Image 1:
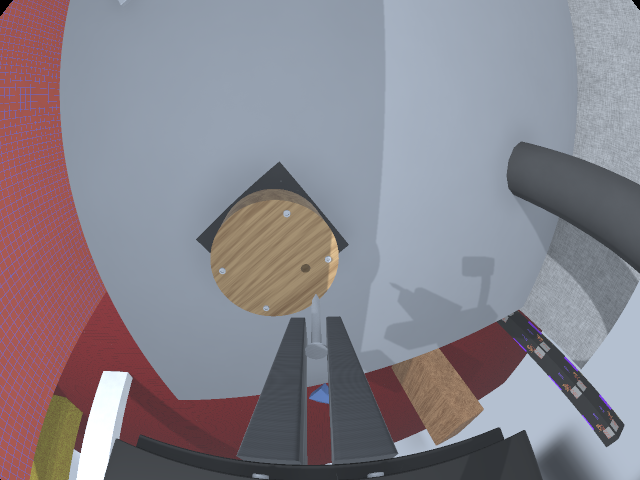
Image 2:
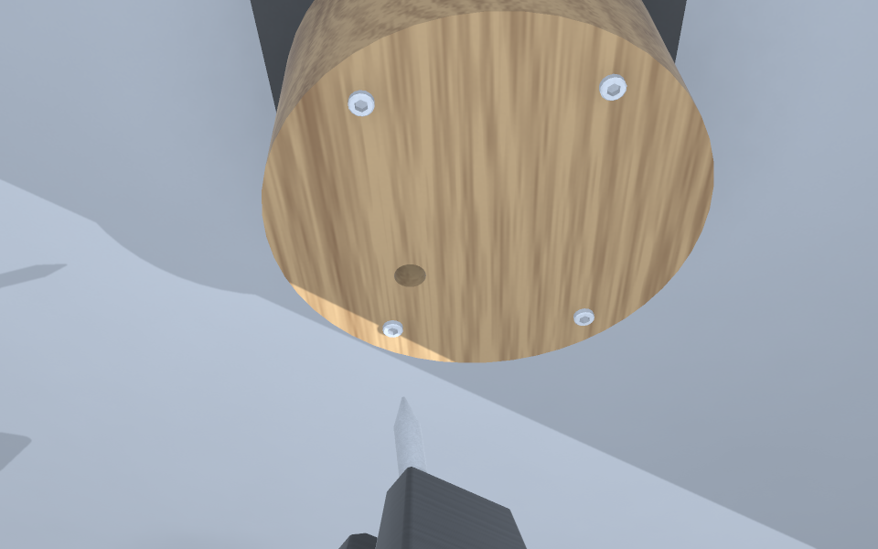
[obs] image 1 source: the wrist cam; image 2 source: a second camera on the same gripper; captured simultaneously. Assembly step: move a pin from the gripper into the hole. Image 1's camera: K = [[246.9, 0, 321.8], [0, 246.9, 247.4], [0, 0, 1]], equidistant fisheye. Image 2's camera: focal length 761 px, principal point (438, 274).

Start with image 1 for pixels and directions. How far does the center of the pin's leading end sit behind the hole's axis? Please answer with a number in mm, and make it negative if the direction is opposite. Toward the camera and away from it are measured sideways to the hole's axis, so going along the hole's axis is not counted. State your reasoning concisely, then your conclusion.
Image 1: tip at (316, 294), hole at (305, 268)
Image 2: tip at (403, 398), hole at (410, 275)
Let g be the gap along the axis, d the offset away from image 1's camera, and s the offset to the right in image 1
s ≈ 1.3 mm
In image 1 it looks 16.1 mm out along the axis: 0.49 g + 0.87 d - 0.01 s = 16.1
In image 2 it looks 22.2 mm out along the axis: 0.7 g - 0.25 d + 0.67 s = 22.2
Solving: g = 30.9 mm, d = 1.1 mm
Final answer: +1.1

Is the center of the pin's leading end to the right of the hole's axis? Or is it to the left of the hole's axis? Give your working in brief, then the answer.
Tip at (316, 294), hole at (305, 268)
Gap along the axis ≈ 30.7 mm
Pushed straight in, it lands at (307, 269)
Its miss has a component of 1.9 px to the right
Scale that way ≈ 1.46 px/mm
Offset = 1.9 / 1.46 = 1.3 mm
Final answer: Right

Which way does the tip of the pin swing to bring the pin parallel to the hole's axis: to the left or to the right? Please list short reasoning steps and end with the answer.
Tip at (316, 294)
30 mm back along its center line: (316, 330)
If it were straight, that would be at (327, 328)
The difference has a component of 11.3 px to the left
At about 2.09 px/mm, that's 11.3 / 2.09 = 5.4 mm
Its rear end leans asin(5.4 / 30) = 10° that way, so its tip points to the right
Final answer: Left
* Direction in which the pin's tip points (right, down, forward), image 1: [-0.02, -0.42, 0.91]
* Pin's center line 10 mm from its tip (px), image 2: (408, 439)
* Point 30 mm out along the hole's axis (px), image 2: (411, 392)
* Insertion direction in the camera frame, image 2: [-0.04, -0.70, 0.71]
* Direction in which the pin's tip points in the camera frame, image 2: [-0.13, -0.58, 0.81]
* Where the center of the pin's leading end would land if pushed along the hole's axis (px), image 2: (402, 278)
